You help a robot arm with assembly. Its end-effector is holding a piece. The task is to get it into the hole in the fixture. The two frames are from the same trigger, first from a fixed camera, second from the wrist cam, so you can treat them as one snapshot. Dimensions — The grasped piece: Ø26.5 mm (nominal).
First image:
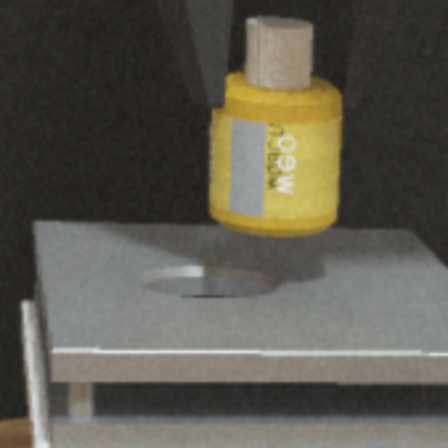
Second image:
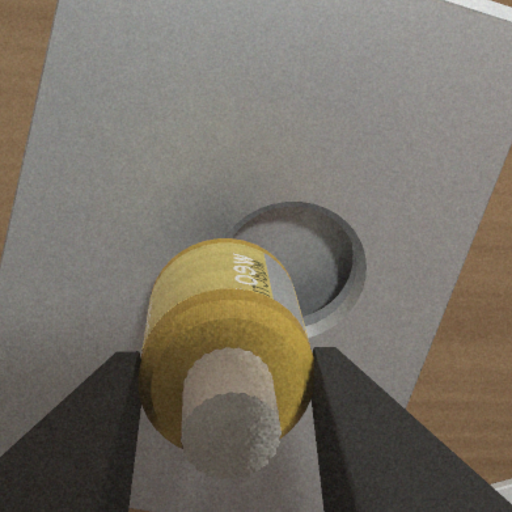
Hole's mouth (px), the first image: (210, 281)
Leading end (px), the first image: (272, 223)
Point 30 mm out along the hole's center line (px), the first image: (212, 138)
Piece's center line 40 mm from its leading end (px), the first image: (279, 30)
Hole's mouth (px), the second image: (290, 273)
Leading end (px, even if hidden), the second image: (223, 302)
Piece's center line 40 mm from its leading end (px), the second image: (231, 429)
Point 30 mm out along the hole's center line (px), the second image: (307, 355)
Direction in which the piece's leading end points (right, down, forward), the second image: [-0.13, -0.25, 0.96]
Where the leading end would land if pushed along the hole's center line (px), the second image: (222, 272)
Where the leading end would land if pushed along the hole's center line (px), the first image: (271, 279)
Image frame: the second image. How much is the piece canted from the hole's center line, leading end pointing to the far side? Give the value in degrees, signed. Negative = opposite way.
3
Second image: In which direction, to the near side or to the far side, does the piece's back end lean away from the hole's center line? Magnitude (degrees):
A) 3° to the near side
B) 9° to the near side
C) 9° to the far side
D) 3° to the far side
A
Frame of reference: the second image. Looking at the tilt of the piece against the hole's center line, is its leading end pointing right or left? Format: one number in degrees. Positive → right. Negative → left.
-1
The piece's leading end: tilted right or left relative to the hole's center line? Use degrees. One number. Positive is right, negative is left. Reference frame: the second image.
-1
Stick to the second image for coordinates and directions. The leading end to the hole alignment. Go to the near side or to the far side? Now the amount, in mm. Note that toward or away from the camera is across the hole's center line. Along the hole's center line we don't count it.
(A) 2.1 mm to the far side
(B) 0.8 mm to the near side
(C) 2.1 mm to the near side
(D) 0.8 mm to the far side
A
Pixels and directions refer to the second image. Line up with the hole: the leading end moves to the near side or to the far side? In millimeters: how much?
Far side, 2.1 mm
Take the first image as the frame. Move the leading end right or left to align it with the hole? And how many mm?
Left, 12.8 mm
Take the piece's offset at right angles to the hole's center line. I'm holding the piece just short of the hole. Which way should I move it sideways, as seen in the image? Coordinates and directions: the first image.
Left.
